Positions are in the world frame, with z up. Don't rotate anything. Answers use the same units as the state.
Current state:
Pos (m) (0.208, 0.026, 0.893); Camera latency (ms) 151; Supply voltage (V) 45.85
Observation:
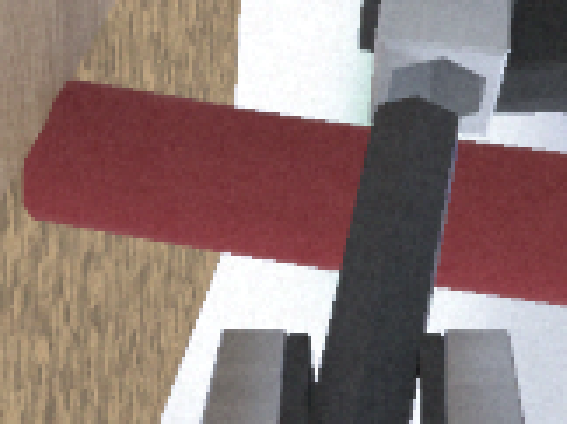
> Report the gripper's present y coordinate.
0.026
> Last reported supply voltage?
45.85 V
